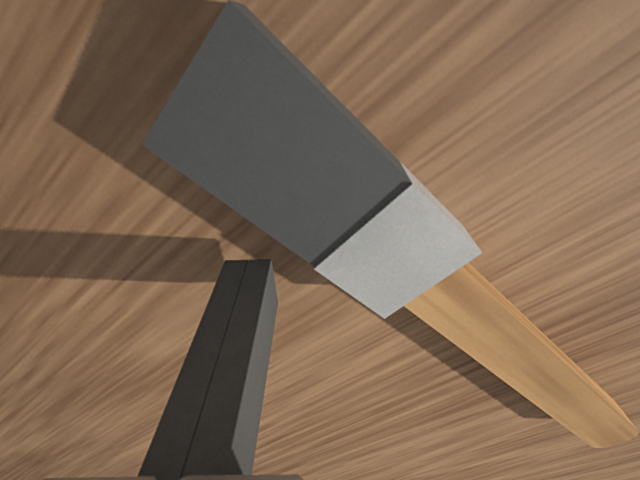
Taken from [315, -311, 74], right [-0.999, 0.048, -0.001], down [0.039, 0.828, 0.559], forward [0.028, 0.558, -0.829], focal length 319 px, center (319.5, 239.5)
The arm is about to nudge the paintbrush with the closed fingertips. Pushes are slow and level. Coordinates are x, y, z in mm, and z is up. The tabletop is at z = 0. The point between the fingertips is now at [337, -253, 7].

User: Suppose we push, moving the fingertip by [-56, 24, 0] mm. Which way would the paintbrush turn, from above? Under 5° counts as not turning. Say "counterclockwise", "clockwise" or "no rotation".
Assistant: no rotation
